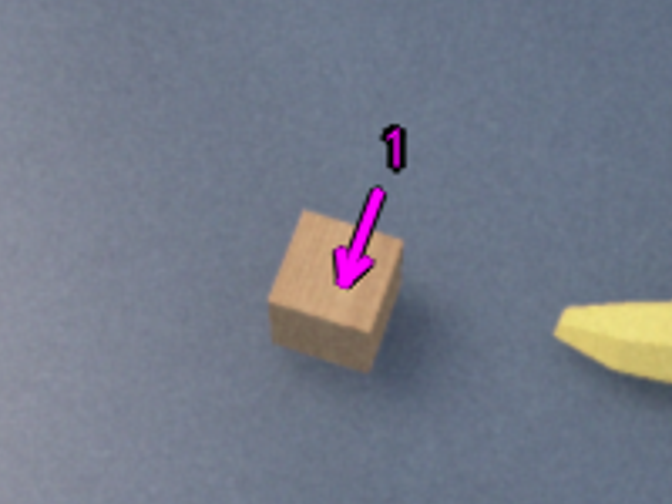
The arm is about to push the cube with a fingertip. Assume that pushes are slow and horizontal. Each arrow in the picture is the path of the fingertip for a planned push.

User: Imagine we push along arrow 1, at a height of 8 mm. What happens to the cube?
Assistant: It slides along with almost no turn.
